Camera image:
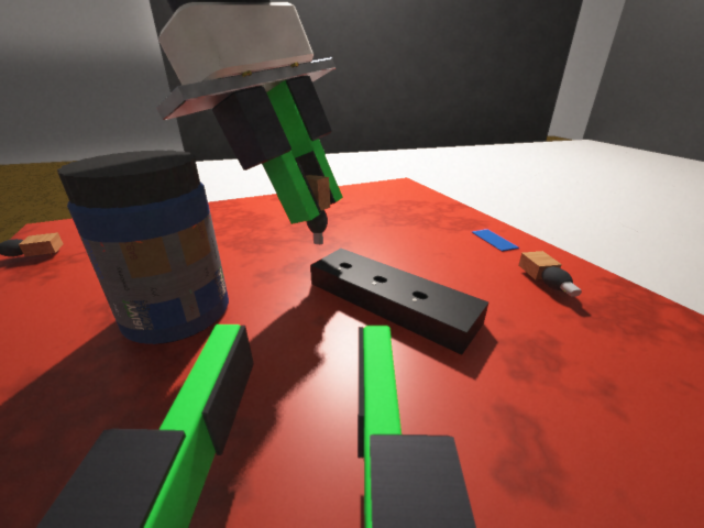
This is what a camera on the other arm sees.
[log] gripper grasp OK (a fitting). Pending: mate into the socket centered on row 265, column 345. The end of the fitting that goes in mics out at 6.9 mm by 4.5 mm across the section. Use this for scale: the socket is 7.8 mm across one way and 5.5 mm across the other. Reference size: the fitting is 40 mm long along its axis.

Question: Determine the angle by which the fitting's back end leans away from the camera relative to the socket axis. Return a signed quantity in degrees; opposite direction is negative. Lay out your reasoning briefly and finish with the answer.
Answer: Tip at [318, 243]
30 mm back along its center line: [315, 195]
If it were straight, that would be at [315, 196]
The difference has a component of 1.2 px farther from the camera
At about 0.55 px/mm, that's 1.2 / 0.55 = 2.2 mm
Its back end leans asin(2.2 / 30) = 4° that way, so its tip points closer to the camera
Answer: 4

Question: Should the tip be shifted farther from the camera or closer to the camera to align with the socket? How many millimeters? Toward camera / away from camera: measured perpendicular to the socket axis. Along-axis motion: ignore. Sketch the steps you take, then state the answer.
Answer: Tip at [318, 243], socket at [345, 265]
Gap along the axis ≈ 8.6 mm
Pushed straight in, it lands at [319, 255]
Its miss has a component of 10.8 px farther from the camera
Scale that way ≈ 0.79 px/mm
Offset = 10.8 / 0.79 = 13.7 mm
Answer: closer, 13.7 mm

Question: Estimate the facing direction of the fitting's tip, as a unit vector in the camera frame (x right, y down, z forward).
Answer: [0.03, 0.91, 0.41]

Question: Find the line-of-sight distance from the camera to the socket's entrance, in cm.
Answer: 20.1 cm
